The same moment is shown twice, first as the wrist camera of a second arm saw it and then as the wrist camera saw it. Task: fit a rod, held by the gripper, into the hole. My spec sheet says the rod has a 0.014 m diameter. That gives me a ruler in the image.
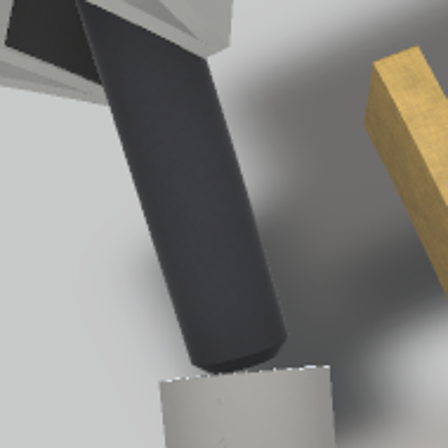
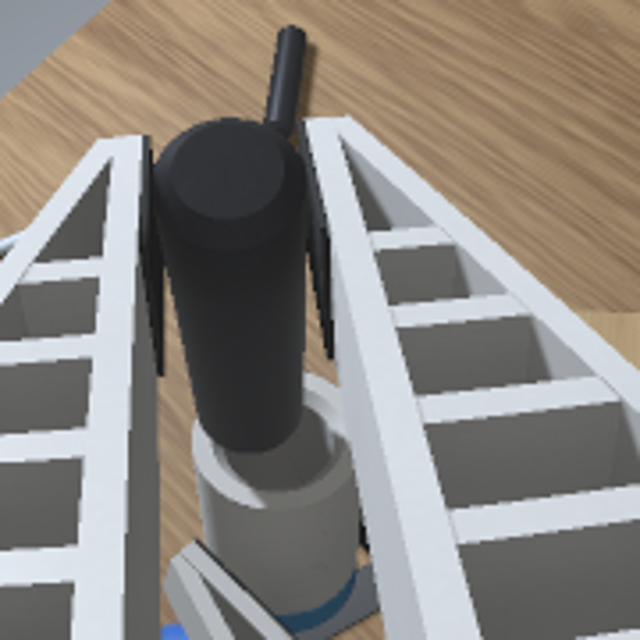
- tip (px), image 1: (243, 362)
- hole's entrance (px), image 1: (244, 372)
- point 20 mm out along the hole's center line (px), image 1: (230, 224)
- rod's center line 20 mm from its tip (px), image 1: (201, 223)
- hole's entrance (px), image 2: (278, 436)
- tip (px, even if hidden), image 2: (250, 408)
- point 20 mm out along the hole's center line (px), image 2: (274, 336)
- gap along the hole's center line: 1.5 mm
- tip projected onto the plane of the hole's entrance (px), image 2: (250, 415)
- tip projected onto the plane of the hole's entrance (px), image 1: (244, 372)

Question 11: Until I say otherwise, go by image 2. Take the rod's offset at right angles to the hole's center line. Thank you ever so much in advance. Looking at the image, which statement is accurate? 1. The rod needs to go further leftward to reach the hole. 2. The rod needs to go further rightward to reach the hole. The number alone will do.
2

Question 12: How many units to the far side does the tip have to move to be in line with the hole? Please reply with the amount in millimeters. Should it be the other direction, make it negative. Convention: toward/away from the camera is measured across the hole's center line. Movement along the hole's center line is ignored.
-3.7

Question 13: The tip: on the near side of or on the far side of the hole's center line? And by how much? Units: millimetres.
3.7 mm to the far side

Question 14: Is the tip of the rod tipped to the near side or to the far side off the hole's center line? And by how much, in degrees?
16 deg to the far side

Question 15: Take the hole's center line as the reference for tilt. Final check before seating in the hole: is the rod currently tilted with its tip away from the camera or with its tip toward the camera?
It is tilted with its tip 16° away from the camera.
